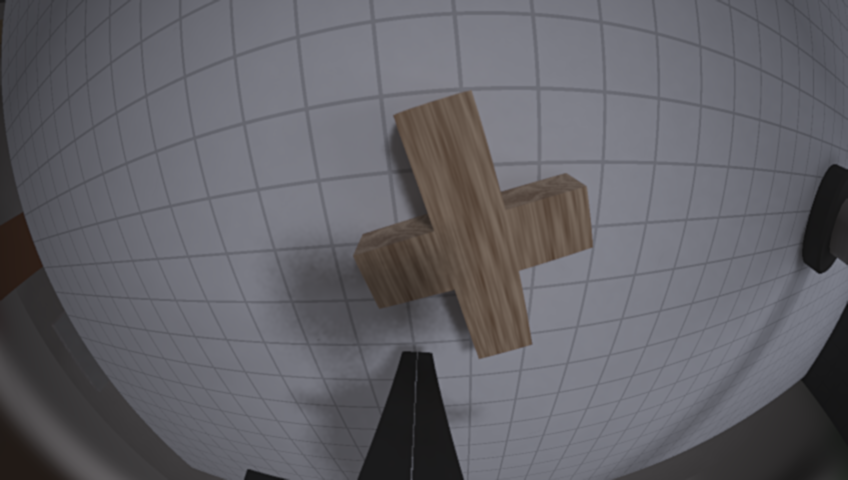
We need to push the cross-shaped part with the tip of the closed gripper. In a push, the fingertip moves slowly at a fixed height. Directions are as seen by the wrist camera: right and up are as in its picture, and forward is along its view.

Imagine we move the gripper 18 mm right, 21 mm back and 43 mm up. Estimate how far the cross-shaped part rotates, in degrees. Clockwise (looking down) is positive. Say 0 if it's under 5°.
0

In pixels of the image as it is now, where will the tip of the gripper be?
(467, 257)

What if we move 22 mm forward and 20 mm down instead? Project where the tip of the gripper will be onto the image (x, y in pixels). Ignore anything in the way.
(419, 375)

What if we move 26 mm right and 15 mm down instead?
(476, 384)
